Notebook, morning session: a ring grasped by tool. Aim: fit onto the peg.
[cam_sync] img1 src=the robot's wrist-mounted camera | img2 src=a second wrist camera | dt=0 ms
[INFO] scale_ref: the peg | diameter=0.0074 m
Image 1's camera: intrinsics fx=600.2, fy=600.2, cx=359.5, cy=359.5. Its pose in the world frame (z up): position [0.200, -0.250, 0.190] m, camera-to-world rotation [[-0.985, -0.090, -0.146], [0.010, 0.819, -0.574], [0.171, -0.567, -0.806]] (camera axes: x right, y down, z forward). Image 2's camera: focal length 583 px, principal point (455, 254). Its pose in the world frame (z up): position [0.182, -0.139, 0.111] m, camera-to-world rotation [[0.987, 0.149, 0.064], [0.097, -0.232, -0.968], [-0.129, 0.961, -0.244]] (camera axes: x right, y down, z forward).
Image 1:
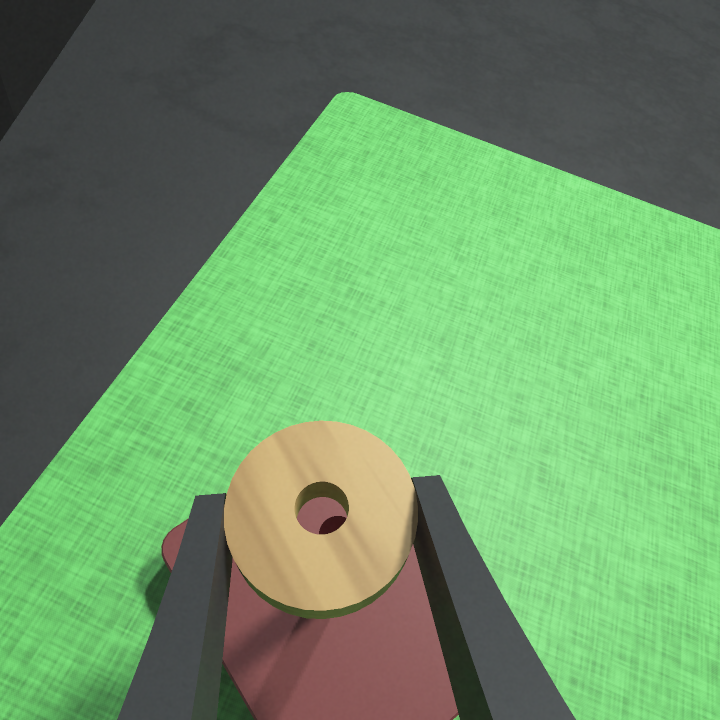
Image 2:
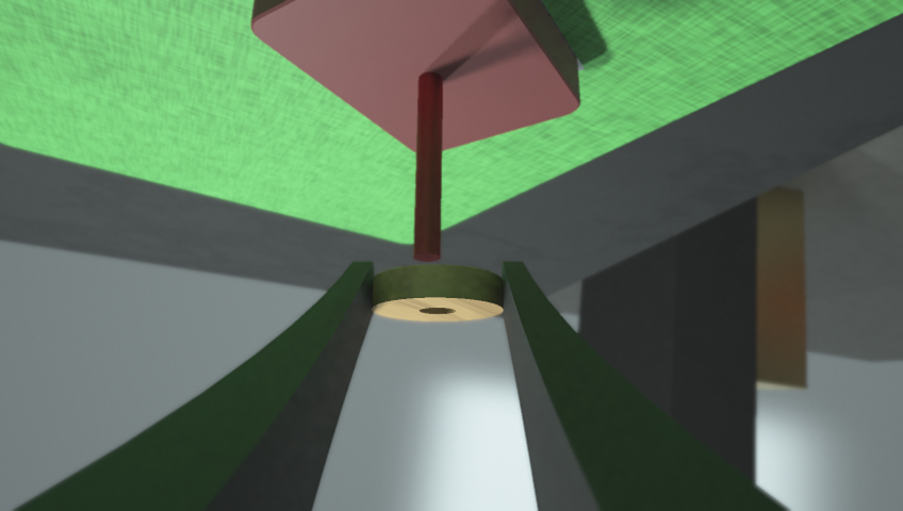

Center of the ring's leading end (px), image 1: (322, 521)
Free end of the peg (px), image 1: (337, 534)
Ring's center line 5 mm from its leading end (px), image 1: (321, 513)
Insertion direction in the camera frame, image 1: [-0.06, 0.50, 0.86]
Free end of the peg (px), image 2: (426, 257)
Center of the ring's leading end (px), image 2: (437, 280)
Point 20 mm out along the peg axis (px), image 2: (425, 332)
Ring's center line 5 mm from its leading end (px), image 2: (437, 299)
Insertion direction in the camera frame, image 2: [0.00, -0.95, 0.32]
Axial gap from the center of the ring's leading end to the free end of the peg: 6.0 mm
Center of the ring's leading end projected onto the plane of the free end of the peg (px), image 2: (438, 259)
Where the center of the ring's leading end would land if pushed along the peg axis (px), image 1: (322, 529)
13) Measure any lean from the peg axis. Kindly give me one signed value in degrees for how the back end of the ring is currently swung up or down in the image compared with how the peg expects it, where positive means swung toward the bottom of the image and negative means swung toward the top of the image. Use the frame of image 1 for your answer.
-2°
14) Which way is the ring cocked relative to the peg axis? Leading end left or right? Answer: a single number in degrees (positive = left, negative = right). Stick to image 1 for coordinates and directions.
-1
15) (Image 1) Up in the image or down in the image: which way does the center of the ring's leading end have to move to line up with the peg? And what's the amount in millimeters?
0.9 mm down
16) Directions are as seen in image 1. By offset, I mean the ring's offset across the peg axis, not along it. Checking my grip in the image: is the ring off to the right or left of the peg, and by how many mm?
Left, 3.1 mm
